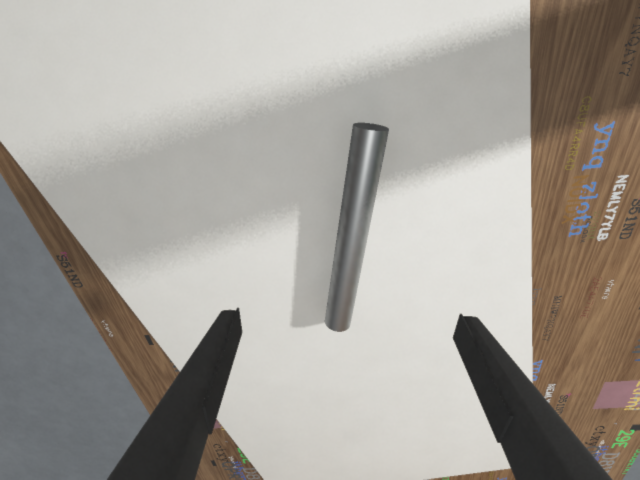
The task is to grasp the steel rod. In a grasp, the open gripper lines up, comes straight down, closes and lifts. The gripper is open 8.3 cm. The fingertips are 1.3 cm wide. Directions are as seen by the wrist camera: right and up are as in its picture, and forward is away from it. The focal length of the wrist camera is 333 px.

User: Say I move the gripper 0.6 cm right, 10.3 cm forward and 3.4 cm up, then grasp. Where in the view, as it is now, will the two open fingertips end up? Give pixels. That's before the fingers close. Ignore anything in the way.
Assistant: (284, 235) and (403, 238)

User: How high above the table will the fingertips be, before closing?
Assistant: 0.9 cm

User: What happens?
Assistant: It's held firmly, and lifts cleanly.

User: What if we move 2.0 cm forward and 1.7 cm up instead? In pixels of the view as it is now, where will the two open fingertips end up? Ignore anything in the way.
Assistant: (251, 272) and (437, 276)

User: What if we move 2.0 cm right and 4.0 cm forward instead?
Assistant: (298, 301) and (462, 305)

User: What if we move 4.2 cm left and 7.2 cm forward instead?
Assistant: (200, 291) and (337, 294)
